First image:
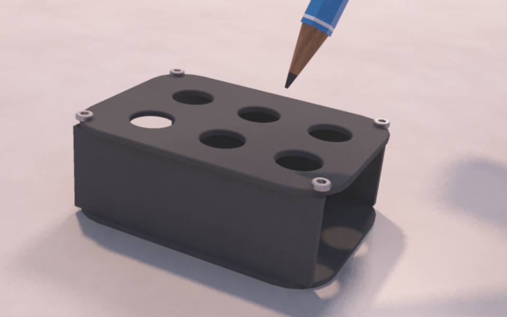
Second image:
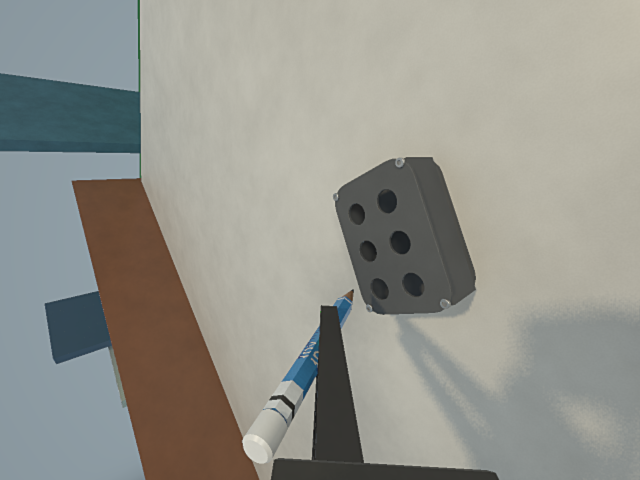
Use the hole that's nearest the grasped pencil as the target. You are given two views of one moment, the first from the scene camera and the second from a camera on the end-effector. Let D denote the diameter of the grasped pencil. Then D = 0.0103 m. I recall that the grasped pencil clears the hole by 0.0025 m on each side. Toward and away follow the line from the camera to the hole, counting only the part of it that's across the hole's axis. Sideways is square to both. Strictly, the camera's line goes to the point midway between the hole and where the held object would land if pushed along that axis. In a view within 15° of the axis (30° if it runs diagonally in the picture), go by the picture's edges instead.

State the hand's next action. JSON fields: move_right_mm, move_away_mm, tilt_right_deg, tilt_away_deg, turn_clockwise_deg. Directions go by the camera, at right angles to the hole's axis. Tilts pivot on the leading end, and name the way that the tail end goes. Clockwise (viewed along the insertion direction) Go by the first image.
{"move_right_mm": 6.4, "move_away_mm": -1.2, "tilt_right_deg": -20, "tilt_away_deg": -19, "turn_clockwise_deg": 0}
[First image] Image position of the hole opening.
(299, 159)
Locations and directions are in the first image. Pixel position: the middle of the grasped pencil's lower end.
(285, 88)
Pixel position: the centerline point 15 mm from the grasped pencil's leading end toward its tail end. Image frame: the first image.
(308, 42)
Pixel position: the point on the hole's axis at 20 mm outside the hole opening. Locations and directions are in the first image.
(306, 99)
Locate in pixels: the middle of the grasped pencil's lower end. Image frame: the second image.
(353, 289)
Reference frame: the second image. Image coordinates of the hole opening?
(379, 289)
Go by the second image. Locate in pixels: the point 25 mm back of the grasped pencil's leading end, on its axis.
(341, 308)
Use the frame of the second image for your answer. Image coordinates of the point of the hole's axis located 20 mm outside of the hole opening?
(359, 298)
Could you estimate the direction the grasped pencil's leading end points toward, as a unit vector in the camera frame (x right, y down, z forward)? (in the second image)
[0.36, -0.27, 0.89]
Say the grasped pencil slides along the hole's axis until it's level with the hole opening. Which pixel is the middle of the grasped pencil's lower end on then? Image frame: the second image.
(375, 280)
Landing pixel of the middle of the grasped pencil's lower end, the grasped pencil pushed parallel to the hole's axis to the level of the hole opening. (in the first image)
(278, 156)
